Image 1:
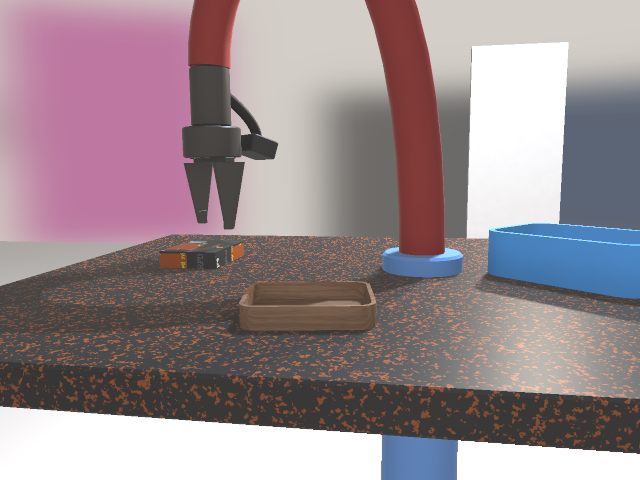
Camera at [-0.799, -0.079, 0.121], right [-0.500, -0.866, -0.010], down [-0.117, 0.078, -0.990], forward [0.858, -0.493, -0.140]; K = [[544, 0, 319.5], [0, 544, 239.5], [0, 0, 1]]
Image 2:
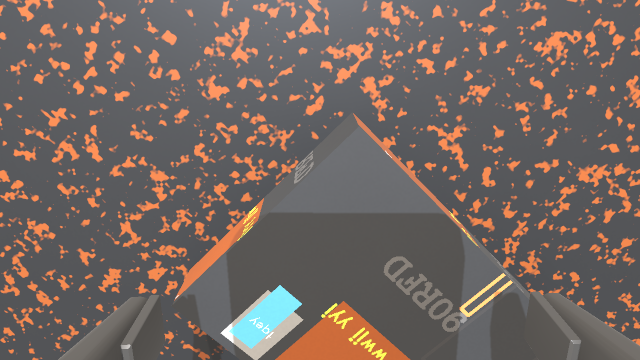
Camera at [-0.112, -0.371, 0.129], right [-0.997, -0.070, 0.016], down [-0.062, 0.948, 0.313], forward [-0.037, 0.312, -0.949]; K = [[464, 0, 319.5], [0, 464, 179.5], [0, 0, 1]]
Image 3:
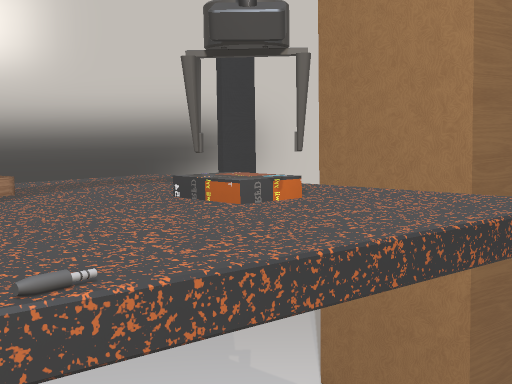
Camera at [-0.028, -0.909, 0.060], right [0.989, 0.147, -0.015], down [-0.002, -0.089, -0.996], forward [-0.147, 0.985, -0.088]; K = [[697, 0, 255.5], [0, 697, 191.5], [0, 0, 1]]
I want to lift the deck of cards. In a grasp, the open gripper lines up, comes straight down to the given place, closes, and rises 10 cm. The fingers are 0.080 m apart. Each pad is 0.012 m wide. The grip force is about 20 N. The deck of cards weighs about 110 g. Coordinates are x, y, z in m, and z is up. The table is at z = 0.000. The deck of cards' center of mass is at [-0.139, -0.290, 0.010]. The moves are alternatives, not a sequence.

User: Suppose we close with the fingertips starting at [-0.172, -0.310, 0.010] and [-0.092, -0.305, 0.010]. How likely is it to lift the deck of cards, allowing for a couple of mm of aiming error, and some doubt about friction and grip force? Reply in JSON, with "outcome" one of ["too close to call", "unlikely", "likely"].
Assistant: {"outcome": "unlikely"}

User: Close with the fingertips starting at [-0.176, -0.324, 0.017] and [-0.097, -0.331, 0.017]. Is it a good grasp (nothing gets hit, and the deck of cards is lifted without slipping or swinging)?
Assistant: No.
